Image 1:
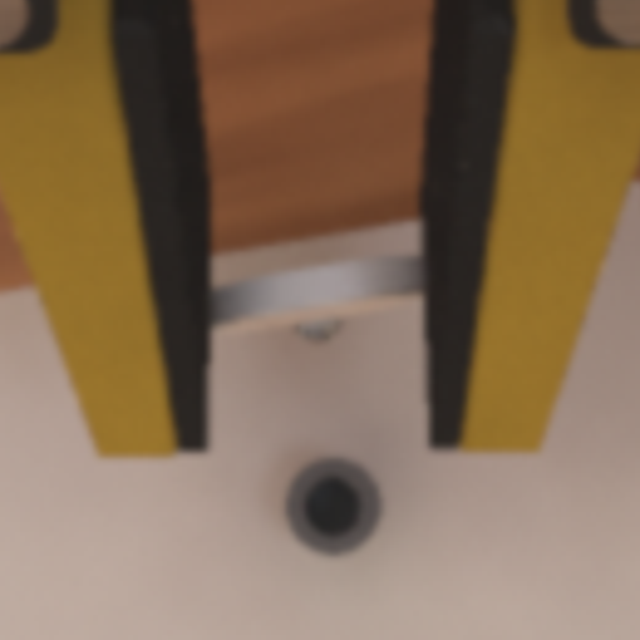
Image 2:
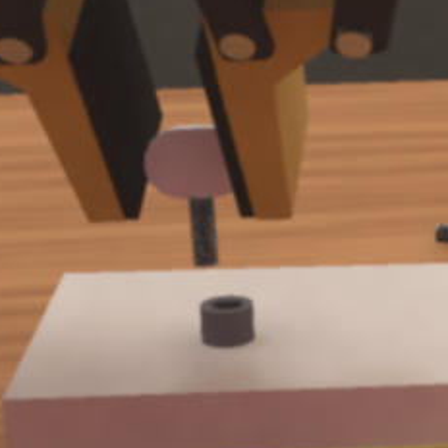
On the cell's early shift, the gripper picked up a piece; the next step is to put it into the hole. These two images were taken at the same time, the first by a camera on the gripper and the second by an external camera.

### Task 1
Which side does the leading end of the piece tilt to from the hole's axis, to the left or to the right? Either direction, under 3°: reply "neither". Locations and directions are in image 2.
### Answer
neither
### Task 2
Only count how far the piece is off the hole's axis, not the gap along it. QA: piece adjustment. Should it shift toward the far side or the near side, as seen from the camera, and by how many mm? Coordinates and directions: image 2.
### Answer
Far side, 14.4 mm
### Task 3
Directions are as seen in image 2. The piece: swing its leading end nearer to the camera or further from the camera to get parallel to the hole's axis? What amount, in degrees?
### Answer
further, 1.7°
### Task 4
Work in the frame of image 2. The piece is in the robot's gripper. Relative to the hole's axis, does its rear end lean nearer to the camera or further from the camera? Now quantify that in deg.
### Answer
further, 1.7°
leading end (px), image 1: (317, 315)
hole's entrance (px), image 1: (333, 506)
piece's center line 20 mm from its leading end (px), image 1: (317, 289)
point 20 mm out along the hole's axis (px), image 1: (325, 509)
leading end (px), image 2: (206, 264)
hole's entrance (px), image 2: (226, 304)
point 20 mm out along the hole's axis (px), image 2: (220, 184)
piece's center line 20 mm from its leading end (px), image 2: (195, 135)
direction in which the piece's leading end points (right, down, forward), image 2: [0.02, 0.97, 0.26]
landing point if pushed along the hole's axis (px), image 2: (210, 335)
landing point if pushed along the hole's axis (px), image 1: (322, 330)
